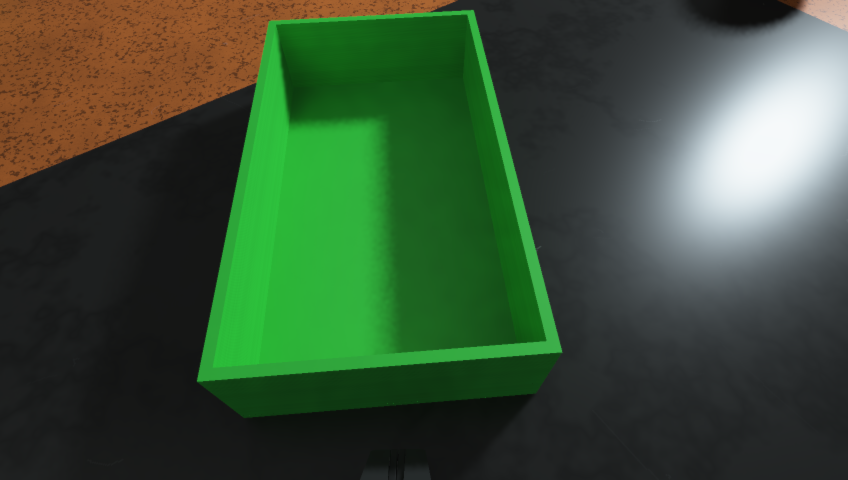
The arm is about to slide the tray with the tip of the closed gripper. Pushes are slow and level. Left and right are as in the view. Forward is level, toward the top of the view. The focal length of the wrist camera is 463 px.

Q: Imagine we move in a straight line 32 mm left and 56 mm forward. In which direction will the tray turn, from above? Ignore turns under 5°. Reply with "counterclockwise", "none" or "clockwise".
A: clockwise

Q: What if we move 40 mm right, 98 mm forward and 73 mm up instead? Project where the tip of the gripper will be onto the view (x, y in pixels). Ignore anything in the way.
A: (516, 92)
